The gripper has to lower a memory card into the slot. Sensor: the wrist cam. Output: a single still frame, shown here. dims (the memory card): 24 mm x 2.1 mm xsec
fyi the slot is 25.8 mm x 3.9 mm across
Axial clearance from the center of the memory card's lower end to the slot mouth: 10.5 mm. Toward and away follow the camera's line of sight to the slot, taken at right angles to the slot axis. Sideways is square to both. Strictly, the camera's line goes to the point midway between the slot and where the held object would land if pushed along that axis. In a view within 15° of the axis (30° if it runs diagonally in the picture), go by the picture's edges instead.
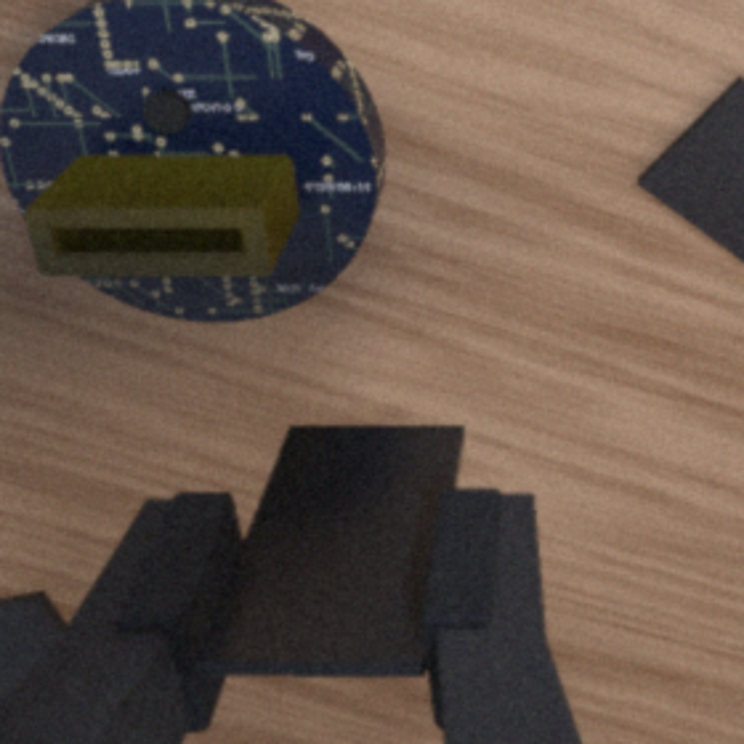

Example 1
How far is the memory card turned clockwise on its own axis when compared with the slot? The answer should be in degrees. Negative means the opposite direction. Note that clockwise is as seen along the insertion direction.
-1.3

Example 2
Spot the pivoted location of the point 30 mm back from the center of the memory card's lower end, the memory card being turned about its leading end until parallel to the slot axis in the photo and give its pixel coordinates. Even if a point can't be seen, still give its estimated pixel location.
(318, 655)

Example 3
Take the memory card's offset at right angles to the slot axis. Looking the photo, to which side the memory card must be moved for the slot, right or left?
Left

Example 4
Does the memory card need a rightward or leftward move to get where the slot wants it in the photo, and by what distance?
Leftward, 39.1 mm

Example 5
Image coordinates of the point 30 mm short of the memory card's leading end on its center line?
(314, 651)

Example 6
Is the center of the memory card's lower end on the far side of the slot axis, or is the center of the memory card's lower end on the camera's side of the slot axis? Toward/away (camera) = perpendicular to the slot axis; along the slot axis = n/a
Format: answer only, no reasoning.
Far side

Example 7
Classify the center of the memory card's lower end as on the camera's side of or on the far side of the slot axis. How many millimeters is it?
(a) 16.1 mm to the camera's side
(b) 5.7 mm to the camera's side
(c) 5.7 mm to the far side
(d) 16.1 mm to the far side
c

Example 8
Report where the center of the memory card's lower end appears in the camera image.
(377, 430)

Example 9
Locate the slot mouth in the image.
(148, 243)

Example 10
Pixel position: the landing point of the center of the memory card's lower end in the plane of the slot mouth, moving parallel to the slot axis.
(393, 372)
